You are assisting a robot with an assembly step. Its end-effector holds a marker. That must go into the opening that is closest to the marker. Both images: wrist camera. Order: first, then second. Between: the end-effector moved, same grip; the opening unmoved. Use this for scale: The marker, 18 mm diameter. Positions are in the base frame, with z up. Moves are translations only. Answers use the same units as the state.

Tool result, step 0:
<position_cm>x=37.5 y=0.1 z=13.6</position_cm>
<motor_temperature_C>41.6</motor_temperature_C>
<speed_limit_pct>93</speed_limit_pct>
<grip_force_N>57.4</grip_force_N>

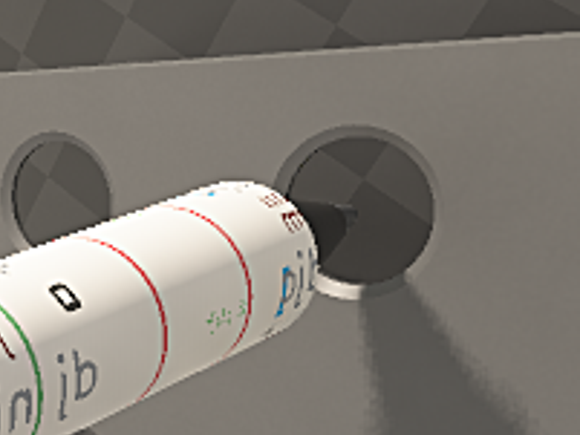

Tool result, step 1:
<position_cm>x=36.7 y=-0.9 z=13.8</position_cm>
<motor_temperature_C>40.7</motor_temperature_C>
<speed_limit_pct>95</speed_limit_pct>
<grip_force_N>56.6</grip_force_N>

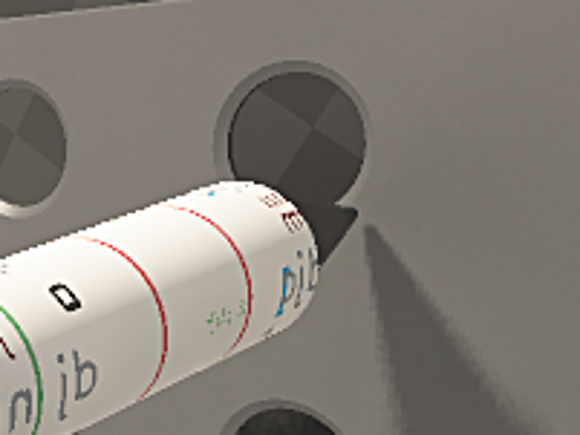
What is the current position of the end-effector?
x=36.7 y=-0.9 z=13.8
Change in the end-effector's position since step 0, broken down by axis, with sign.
x=-0.8 y=-1.0 z=0.2
